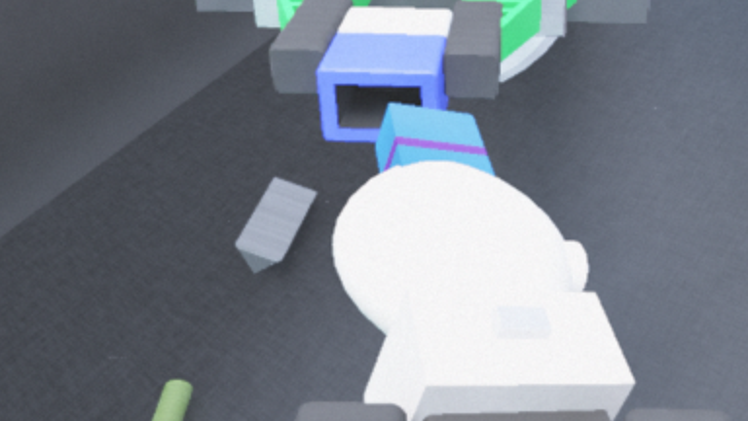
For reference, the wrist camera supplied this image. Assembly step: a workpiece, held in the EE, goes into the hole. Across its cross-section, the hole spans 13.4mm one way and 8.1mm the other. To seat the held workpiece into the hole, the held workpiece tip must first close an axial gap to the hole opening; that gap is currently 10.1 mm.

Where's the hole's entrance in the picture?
[379, 107]
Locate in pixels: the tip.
[423, 128]
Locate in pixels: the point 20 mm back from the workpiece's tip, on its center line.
[450, 226]
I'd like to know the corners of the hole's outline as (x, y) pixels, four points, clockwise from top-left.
[333, 83], [421, 86], [423, 131], [337, 128]
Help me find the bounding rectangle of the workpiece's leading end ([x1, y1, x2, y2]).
[377, 103, 469, 151]
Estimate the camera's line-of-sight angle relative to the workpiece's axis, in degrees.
38°
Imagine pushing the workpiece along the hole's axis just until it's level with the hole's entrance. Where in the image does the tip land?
[432, 92]
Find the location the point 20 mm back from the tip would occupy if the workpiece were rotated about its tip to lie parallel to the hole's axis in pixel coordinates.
[401, 220]
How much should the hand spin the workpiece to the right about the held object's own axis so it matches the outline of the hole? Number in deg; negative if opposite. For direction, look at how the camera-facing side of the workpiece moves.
-19
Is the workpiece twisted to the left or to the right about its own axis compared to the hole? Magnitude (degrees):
right, 19°
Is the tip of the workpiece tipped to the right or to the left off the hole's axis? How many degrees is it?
left, 17°
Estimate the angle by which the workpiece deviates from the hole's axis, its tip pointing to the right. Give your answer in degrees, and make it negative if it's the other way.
-17
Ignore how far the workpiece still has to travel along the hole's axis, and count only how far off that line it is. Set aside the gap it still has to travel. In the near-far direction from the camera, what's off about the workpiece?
It's too near the camera.
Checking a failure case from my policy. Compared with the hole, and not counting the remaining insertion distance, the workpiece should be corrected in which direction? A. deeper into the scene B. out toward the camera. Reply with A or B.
A
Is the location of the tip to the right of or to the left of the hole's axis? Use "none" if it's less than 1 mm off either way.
right
